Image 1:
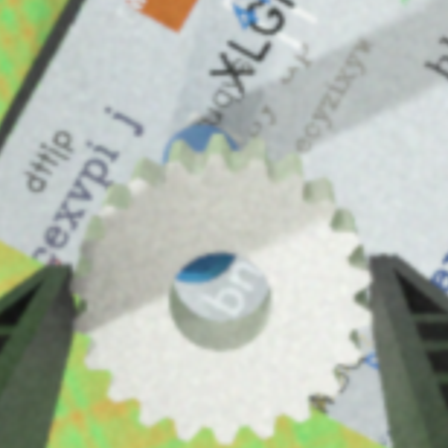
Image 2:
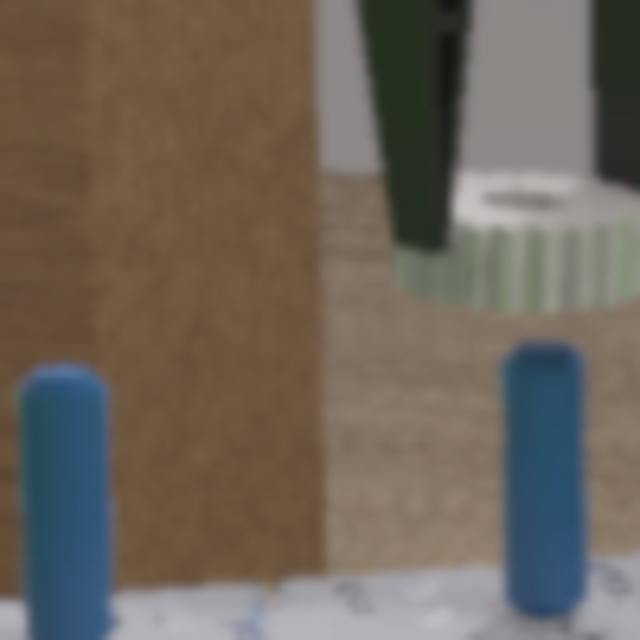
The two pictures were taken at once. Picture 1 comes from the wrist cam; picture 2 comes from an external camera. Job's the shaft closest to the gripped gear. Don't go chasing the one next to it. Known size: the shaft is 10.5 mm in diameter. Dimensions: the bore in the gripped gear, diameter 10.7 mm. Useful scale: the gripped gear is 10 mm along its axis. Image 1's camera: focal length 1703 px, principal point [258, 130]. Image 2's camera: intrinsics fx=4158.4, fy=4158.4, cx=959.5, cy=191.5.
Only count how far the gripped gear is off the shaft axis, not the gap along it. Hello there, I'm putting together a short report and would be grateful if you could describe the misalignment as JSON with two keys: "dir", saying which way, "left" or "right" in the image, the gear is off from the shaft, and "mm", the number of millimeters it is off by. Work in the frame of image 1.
{"dir": "right", "mm": 3}
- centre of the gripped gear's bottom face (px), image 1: [222, 273]
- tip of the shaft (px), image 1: [193, 246]
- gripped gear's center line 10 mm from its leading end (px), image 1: [220, 302]
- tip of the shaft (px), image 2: [543, 343]
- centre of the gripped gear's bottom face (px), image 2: [520, 280]
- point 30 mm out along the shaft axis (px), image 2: [540, 101]
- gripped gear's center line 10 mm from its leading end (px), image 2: [523, 200]
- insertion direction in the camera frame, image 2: [-0.01, 0.98, 0.17]
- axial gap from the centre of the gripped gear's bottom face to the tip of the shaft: 0.008 m
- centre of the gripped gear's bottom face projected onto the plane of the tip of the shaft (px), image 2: [521, 347]
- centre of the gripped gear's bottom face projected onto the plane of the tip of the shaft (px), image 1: [224, 247]
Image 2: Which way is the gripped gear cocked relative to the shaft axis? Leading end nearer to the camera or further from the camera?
further
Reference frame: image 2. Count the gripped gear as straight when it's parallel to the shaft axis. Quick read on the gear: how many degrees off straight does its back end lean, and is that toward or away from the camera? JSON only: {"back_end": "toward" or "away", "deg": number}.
{"back_end": "toward", "deg": 3}
